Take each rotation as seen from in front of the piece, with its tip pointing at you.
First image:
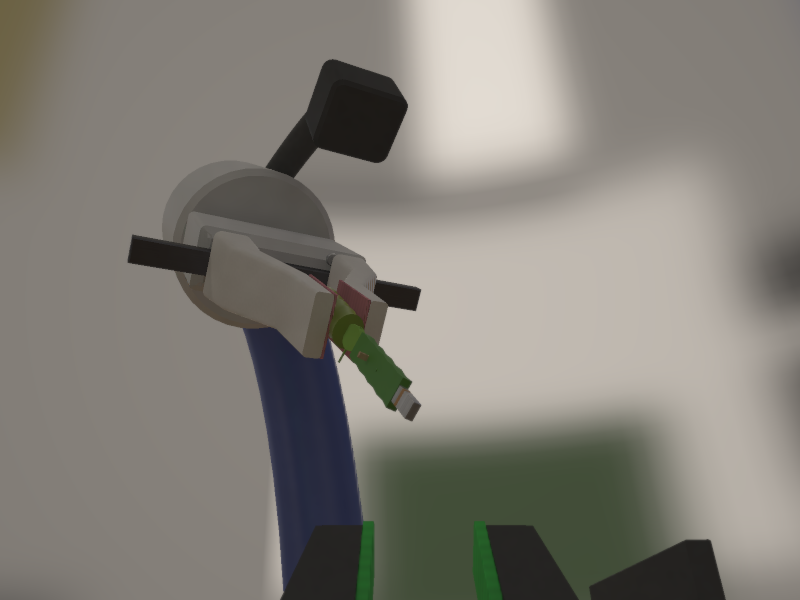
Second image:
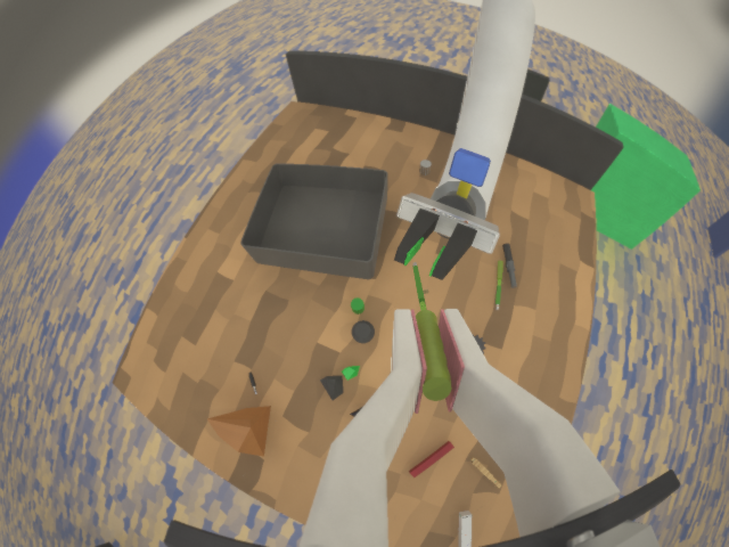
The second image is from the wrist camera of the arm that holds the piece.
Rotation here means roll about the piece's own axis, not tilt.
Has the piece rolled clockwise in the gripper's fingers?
Yes
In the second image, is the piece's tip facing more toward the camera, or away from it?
Away
